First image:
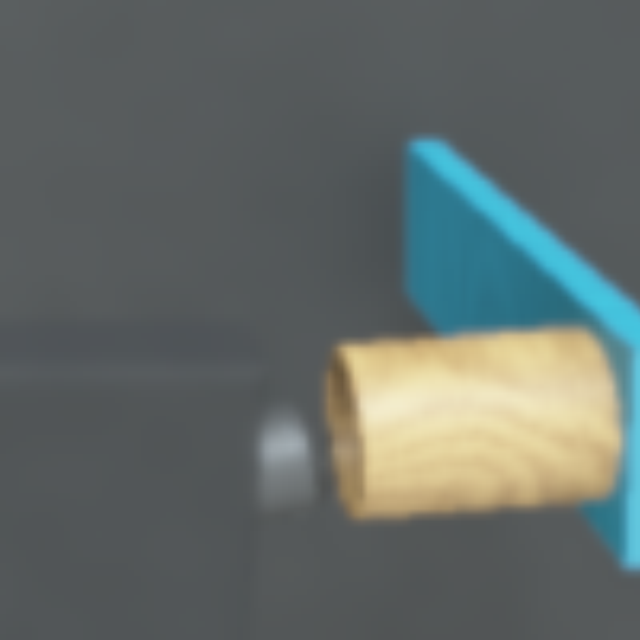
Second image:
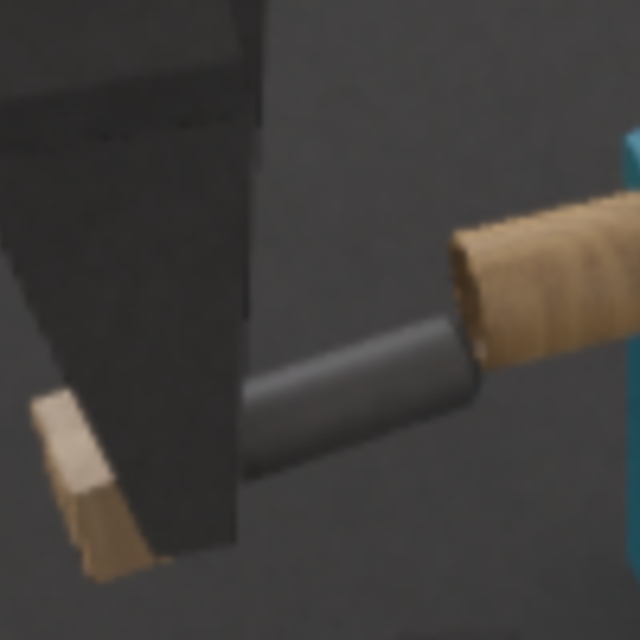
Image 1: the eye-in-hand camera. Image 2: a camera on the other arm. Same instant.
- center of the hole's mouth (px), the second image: (469, 303)
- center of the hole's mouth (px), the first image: (345, 431)
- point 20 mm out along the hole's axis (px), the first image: (150, 446)
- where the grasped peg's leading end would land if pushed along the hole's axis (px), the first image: (335, 451)
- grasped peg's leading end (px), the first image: (320, 453)
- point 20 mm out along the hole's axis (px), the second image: (313, 340)
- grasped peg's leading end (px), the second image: (468, 356)
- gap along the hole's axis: 1.7 mm

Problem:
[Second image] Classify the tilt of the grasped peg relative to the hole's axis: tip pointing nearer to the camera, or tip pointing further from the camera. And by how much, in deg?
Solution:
further, 5 degrees

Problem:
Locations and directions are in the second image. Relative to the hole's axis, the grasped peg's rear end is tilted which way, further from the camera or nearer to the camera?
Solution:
nearer
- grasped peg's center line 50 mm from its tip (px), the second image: (86, 486)

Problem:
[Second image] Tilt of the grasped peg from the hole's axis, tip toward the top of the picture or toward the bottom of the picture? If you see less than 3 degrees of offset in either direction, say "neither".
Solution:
up

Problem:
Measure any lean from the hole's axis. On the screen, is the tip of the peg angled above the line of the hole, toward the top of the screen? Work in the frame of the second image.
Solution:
Yes
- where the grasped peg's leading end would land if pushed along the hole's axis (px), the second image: (481, 352)

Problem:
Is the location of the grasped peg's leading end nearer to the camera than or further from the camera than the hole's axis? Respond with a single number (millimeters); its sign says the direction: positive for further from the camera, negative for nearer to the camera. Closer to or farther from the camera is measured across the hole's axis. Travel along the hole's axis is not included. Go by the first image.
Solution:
6.0

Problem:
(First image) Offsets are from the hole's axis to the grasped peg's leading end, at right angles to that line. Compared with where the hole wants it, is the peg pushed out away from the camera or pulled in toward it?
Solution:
Pushed out
